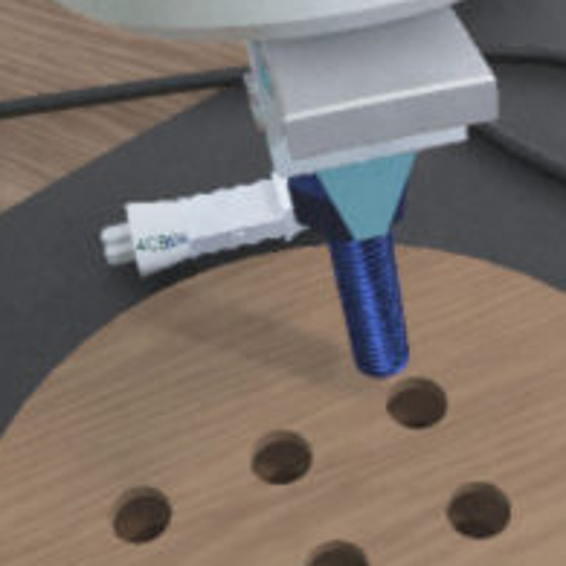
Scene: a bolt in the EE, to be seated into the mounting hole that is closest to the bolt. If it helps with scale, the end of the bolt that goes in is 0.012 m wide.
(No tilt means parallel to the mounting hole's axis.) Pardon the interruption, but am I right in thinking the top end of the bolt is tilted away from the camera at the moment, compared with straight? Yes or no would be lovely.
Yes
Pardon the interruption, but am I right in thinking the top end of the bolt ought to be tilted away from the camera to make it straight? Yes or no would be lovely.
No
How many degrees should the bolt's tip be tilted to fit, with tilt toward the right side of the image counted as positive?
-7°
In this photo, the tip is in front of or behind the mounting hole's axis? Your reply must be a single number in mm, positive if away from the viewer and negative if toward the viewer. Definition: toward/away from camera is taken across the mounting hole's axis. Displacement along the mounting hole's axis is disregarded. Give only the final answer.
5.0
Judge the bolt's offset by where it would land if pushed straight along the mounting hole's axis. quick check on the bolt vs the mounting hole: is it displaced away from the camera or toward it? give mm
away from the camera, 5.0 mm
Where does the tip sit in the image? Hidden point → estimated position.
[381, 357]
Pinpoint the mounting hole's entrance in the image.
[416, 402]
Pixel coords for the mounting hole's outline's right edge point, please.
[448, 403]
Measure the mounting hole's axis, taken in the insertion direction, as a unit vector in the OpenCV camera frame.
[-0.02, 0.46, 0.89]
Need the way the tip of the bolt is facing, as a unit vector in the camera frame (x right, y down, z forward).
[0.09, 0.50, 0.86]
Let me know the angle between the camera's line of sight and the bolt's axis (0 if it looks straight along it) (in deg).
39°
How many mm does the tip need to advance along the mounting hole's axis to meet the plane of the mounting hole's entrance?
9.2 mm
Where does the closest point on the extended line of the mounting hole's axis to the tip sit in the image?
[418, 378]
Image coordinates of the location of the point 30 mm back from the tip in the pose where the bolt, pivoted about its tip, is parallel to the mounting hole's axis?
[381, 262]
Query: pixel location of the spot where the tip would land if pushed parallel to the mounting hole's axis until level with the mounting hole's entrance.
[381, 382]
